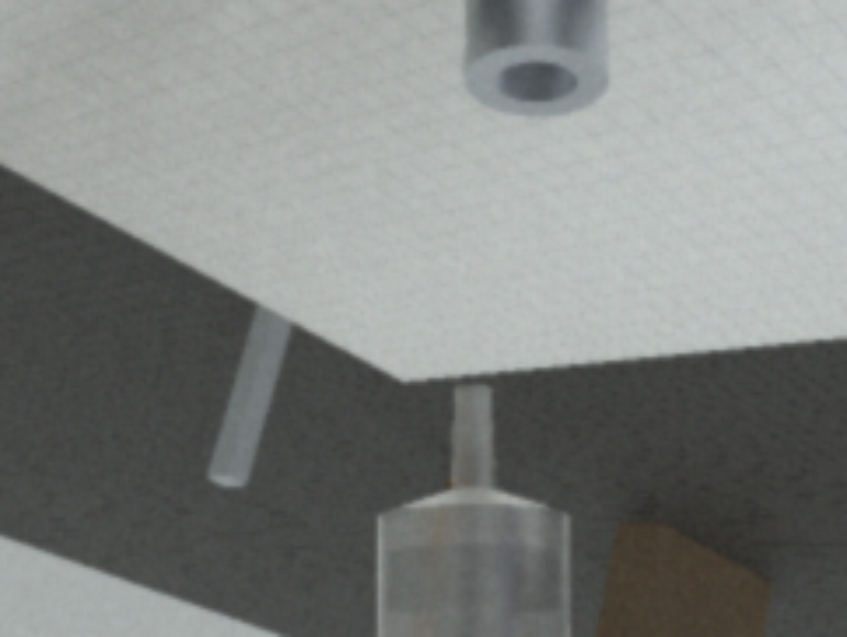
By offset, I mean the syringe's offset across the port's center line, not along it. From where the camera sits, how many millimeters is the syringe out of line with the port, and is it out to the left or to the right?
6 mm, to the left
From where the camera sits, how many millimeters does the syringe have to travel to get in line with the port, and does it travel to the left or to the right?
6 mm, to the right
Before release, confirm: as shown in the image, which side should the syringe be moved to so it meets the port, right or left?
Right
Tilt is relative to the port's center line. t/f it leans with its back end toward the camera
false
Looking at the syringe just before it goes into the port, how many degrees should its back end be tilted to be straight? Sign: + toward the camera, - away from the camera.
+5°
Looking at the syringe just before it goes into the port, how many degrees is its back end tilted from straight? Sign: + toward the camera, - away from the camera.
-5°
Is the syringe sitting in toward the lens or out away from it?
out
